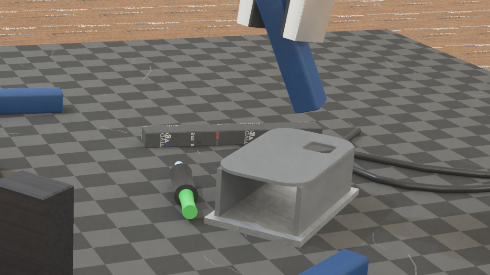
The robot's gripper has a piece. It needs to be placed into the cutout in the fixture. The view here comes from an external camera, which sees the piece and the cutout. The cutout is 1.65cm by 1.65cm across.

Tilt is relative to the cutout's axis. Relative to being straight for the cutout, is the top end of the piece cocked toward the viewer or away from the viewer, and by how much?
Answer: Toward the viewer, 4°

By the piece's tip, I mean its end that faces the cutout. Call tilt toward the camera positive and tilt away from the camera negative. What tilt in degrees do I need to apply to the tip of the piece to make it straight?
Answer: +4°

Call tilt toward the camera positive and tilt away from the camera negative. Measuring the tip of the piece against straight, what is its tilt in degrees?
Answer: -4°

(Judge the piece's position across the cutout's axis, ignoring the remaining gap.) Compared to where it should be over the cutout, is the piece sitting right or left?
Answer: left

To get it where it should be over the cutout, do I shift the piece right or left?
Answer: right

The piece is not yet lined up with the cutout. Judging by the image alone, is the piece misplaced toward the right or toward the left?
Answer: Toward the left

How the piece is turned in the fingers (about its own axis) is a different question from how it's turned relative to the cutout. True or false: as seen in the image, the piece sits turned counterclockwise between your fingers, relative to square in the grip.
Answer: True

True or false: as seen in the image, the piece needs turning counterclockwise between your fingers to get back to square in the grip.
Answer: False

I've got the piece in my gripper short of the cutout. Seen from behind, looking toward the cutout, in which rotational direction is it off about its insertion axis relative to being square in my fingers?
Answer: Counter-clockwise

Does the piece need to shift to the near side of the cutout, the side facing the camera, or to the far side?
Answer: far

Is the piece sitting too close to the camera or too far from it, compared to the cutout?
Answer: Too close

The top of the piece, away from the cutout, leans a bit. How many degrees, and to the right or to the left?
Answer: 22° to the left
